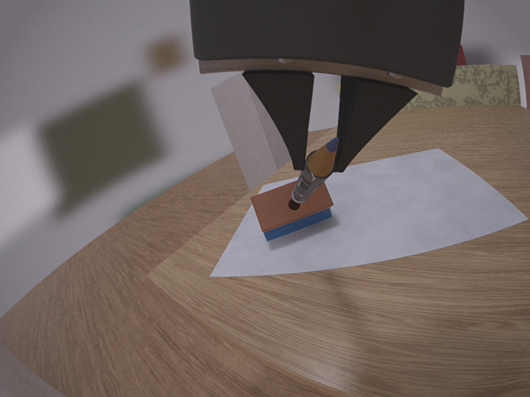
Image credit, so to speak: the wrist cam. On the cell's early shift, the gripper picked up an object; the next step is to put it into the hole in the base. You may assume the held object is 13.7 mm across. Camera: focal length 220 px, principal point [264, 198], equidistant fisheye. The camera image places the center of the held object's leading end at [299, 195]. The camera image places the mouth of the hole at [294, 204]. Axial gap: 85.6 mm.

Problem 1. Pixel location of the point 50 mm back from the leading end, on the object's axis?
[306, 184]
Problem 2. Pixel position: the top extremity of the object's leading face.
[299, 188]
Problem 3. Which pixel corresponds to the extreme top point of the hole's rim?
[294, 198]
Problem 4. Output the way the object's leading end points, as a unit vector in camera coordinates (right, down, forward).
[0.06, 0.13, 0.99]
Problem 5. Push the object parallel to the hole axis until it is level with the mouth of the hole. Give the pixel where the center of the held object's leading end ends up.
[294, 208]
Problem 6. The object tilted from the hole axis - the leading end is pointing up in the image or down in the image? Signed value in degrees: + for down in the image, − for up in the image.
-3
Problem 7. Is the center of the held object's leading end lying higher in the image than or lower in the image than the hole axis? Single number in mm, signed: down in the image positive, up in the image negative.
6
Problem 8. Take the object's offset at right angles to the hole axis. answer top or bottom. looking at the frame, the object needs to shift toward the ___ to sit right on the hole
top
